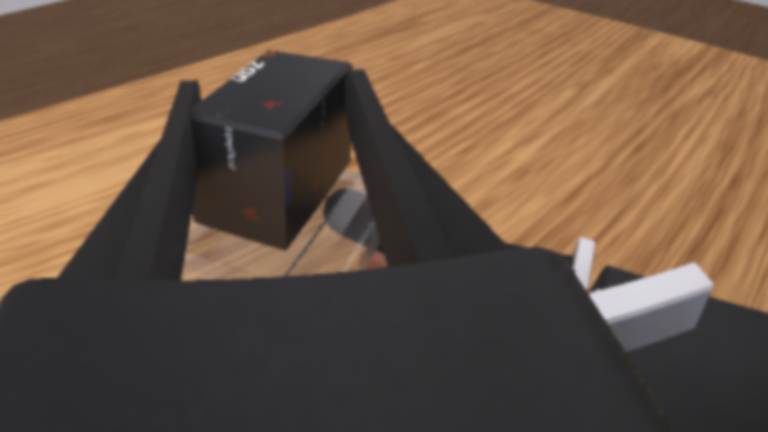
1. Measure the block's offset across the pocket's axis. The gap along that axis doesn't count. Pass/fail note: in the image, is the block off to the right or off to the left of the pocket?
Off to the right
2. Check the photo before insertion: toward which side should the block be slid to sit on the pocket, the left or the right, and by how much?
The left, 2.2 mm
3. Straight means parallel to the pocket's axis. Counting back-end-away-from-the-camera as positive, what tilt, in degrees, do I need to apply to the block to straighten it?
1.6 degrees
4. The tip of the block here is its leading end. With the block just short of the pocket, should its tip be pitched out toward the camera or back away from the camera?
Out toward the camera
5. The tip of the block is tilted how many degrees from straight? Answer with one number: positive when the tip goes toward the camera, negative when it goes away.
-1.6°
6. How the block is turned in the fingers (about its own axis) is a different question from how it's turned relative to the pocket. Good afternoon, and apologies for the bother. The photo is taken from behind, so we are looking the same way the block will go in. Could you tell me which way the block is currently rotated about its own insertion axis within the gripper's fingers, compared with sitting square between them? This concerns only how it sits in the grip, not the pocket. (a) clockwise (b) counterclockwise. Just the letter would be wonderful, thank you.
a
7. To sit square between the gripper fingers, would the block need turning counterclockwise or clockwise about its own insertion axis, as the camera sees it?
Counterclockwise
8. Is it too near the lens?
Yes
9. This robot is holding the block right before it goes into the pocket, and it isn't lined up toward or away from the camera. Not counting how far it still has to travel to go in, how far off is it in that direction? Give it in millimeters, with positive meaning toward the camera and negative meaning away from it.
+6.9 mm
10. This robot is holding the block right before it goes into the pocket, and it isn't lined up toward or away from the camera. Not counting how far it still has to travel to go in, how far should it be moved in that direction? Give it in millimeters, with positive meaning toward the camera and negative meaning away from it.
-6.9 mm
